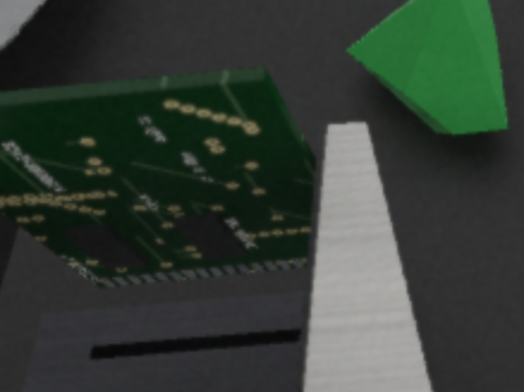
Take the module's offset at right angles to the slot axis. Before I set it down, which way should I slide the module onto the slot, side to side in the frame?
Left
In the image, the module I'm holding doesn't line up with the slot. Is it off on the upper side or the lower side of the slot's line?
upper
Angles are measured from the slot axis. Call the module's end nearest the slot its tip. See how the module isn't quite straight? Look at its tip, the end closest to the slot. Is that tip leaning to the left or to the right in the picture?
Right
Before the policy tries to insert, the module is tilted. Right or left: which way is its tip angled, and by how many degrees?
Right, 3 degrees
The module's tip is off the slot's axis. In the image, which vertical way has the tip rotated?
Up
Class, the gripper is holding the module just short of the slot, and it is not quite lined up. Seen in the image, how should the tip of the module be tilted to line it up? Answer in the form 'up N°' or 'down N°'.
down 4°
